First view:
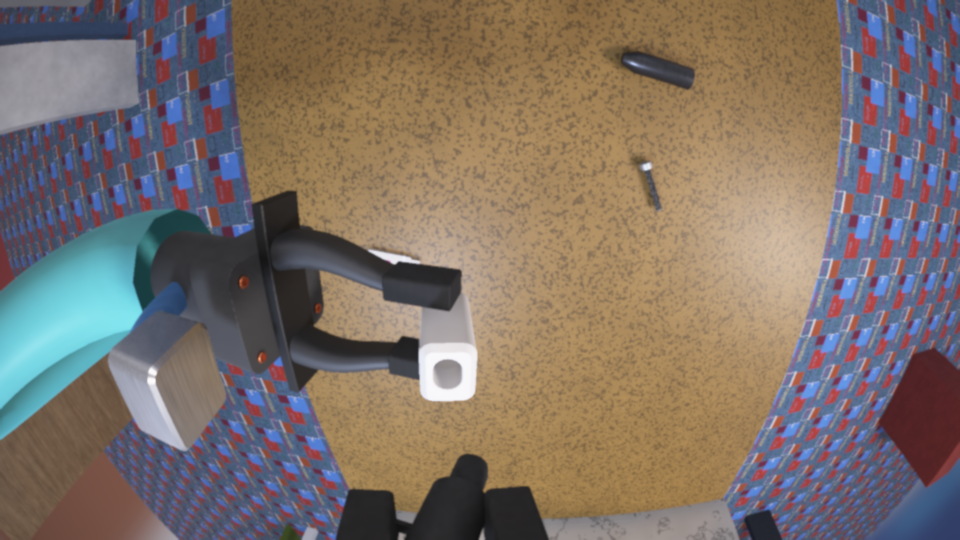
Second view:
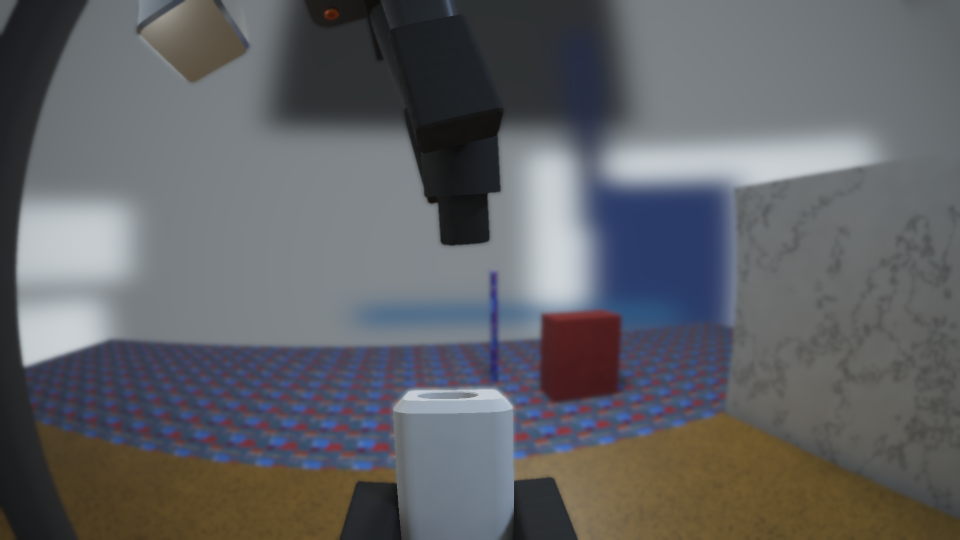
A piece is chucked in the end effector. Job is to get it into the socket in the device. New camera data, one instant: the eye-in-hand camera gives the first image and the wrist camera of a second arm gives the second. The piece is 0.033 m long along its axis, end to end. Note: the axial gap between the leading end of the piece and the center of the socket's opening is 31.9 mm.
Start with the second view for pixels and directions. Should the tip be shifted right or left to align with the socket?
Left
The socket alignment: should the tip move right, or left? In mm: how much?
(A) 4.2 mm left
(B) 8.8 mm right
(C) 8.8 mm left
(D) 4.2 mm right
A
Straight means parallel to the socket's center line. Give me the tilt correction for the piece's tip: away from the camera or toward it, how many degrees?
Toward the camera, 22°
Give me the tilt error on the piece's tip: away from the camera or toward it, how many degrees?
Away from the camera, 22°
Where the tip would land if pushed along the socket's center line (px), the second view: (467, 390)
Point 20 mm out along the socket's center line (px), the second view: (445, 294)
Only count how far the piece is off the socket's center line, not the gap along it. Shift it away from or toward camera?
Toward
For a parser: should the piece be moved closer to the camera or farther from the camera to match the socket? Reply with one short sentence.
It should be moved closer to the camera.
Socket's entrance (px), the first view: (447, 375)
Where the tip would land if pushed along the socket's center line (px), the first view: (463, 385)
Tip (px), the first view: (473, 468)
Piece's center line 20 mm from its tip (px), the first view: (446, 531)
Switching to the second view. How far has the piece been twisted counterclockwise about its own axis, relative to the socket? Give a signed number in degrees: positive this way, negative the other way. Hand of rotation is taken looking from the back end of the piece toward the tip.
+3
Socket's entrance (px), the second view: (447, 394)
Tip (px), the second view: (465, 242)
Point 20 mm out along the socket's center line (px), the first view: (450, 423)
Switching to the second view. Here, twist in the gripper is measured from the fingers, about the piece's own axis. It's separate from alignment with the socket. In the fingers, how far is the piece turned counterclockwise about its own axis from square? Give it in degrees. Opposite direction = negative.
+3
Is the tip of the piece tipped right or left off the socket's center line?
Right
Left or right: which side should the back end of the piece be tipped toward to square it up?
Right
